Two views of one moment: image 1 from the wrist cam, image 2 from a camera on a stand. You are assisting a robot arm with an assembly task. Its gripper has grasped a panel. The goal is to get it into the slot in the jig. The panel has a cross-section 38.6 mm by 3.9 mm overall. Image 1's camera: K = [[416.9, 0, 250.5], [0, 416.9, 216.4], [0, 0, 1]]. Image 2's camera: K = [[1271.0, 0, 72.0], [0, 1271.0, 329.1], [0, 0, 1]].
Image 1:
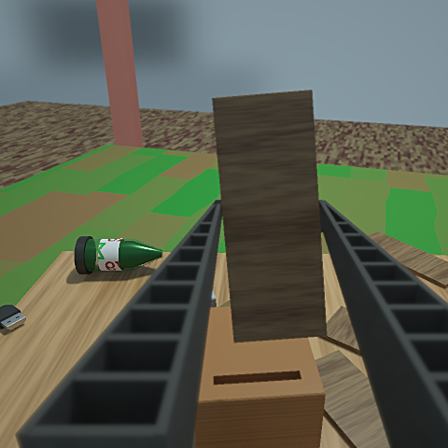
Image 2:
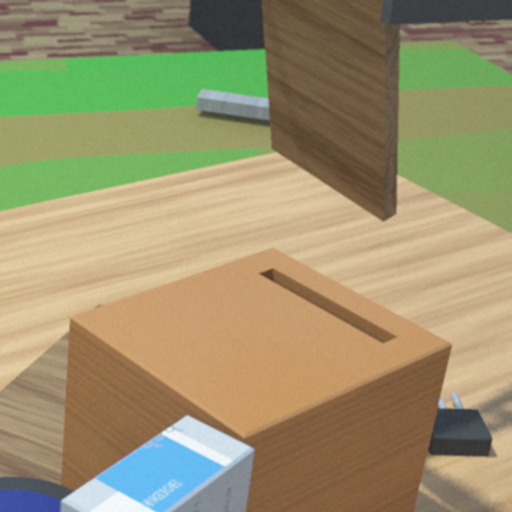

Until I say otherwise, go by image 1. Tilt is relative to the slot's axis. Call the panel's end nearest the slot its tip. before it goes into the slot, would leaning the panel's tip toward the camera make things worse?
yes
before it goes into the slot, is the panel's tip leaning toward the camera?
yes
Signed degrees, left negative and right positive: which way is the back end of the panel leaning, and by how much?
-6°
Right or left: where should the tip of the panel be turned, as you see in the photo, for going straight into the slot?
left
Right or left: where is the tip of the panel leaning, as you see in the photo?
right
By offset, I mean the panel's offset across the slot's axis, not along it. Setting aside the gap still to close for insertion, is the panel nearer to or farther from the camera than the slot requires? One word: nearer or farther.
nearer
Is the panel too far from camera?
No
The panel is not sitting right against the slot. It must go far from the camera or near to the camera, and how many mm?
Far from the camera, by 4.4 mm.
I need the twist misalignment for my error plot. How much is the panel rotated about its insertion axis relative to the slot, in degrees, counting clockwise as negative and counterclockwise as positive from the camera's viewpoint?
-5°
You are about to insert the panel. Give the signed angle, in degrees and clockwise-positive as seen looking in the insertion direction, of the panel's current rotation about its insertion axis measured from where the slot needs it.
+5°
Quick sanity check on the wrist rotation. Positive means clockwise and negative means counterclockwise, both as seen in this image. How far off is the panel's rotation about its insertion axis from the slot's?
5°
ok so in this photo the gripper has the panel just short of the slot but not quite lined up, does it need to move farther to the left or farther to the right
farther to the left
